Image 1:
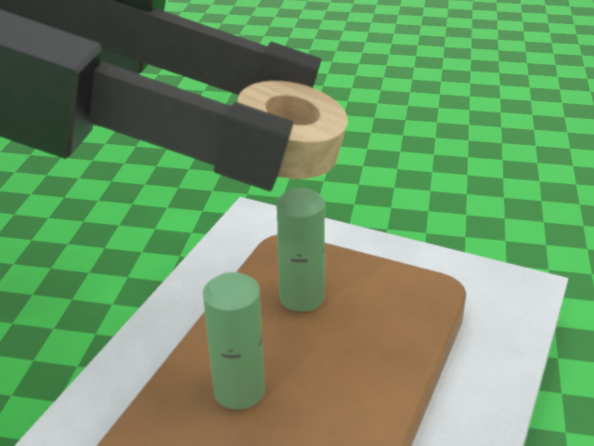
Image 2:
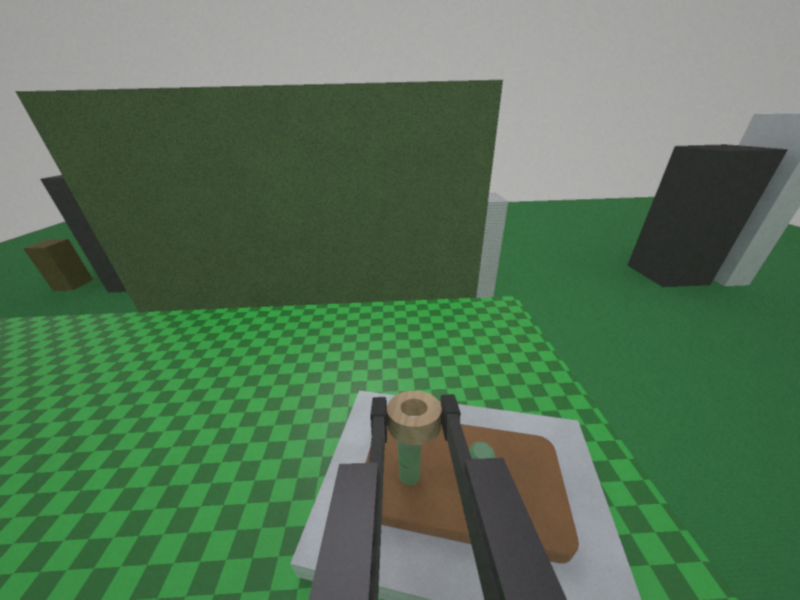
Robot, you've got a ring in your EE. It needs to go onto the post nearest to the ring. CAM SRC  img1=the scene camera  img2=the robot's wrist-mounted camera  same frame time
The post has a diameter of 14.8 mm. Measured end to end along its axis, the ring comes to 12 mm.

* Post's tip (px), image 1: (300, 197)
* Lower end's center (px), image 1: (284, 147)
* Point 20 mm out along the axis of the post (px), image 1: (299, 139)
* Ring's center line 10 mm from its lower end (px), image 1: (291, 117)
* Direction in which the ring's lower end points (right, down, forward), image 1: [-0.20, 0.77, 0.61]
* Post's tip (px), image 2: (409, 439)
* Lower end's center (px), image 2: (414, 425)
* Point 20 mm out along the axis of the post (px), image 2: (409, 418)
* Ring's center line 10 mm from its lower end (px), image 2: (414, 410)
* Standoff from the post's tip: 18.6 mm
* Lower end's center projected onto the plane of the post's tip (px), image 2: (414, 444)
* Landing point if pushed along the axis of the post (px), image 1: (286, 201)
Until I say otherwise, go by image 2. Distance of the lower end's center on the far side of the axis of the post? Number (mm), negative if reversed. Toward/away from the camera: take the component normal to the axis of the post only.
-3.6
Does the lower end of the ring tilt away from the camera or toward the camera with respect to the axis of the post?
Toward
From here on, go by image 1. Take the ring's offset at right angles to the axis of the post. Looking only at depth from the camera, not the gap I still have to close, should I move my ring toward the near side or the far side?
Toward the far side.
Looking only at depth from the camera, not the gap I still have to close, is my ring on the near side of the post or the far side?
It's on the near side.
